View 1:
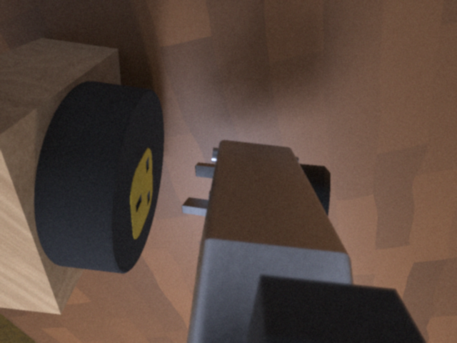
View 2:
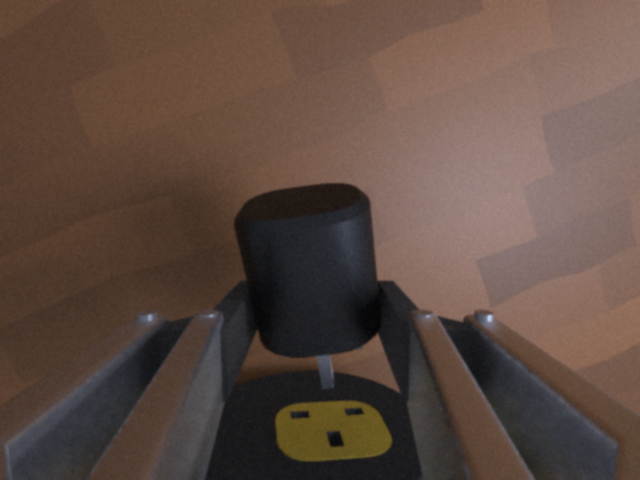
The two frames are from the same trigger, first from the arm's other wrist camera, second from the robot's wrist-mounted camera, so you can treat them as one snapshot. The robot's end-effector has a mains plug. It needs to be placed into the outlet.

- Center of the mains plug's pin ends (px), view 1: [190, 197]
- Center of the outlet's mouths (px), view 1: [143, 193]
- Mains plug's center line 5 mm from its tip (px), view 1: [200, 198]
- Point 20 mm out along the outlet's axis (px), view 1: [182, 198]
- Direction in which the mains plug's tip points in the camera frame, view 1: [-0.96, -0.10, 0.26]
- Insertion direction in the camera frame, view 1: [-0.99, -0.13, -0.03]
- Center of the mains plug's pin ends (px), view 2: [327, 367]
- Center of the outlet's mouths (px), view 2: [331, 426]
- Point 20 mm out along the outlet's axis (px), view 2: [333, 377]
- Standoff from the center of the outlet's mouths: 24 mm
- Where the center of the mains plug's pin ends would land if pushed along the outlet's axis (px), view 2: [325, 428]
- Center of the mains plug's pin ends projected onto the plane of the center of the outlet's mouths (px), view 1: [142, 190]
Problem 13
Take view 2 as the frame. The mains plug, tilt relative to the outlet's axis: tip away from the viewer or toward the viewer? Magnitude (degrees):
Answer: 15° away
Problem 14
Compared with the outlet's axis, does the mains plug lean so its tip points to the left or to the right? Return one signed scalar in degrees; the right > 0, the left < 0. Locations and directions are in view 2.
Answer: 9
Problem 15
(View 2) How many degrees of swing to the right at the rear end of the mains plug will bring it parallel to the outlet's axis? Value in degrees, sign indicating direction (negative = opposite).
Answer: 9
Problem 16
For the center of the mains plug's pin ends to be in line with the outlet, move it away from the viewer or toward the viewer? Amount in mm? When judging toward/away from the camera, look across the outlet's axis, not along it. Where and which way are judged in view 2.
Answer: 1 mm away
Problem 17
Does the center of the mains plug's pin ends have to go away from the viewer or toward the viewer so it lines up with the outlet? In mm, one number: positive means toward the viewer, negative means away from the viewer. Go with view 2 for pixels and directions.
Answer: -1
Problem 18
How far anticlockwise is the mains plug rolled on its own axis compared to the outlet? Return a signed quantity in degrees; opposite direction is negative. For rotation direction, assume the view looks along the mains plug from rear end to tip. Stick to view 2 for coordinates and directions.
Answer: -9
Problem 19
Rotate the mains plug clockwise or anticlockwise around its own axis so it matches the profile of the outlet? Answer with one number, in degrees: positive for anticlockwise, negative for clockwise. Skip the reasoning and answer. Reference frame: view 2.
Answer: 9
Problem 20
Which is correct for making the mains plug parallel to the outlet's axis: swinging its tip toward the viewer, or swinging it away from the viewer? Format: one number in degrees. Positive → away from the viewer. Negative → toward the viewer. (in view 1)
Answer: -17
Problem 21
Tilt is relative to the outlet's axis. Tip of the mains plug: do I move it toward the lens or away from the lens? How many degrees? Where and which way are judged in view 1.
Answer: Toward the lens, 17°
